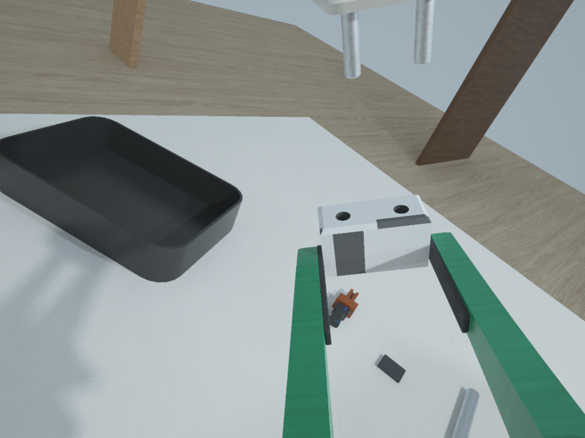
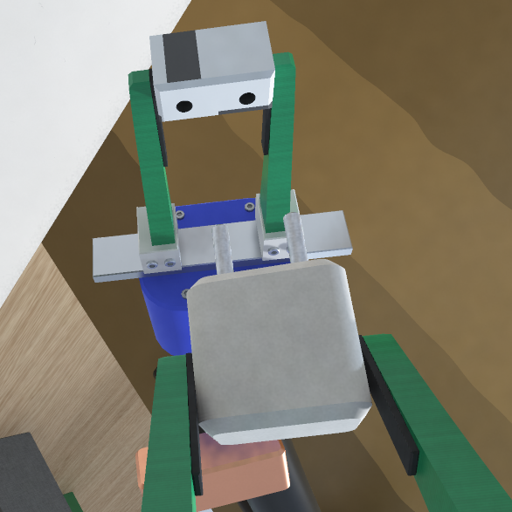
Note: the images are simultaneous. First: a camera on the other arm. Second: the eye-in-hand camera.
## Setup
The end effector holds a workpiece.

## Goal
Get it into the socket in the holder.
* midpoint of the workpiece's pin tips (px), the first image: (387, 69)
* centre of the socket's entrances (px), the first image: (371, 212)
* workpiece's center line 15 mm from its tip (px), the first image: (387, 9)
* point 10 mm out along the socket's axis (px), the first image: (371, 187)
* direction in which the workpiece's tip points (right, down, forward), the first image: [0.15, 0.77, 0.62]
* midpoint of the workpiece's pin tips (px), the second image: (255, 221)
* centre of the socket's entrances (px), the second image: (215, 102)
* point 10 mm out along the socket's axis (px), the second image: (219, 129)
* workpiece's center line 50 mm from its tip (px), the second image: (282, 407)
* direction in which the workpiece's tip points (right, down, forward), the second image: [-0.08, -0.93, 0.35]
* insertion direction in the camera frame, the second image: [-0.08, -0.92, 0.38]
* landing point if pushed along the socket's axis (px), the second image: (235, 90)
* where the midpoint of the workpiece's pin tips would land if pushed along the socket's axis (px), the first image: (387, 204)

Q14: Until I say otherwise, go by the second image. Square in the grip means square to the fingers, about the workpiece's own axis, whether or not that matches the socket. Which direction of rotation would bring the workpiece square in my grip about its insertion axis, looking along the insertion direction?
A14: Clockwise

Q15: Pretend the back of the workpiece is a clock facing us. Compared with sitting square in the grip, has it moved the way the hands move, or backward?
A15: It has moved backward, 6°.

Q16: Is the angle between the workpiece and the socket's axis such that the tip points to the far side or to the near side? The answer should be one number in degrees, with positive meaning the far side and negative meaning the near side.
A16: -2

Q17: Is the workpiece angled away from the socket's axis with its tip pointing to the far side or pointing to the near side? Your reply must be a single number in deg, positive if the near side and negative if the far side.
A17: +2

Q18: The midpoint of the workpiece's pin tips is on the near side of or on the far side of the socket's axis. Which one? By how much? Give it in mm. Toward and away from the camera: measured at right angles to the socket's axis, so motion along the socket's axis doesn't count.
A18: near side, 3.3 mm

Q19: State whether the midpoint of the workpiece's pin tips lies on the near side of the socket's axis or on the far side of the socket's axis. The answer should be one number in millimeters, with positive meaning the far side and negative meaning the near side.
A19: -3.3

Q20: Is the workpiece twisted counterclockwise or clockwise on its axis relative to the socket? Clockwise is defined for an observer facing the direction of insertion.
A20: counterclockwise

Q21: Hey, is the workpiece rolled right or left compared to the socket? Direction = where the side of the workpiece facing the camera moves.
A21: left
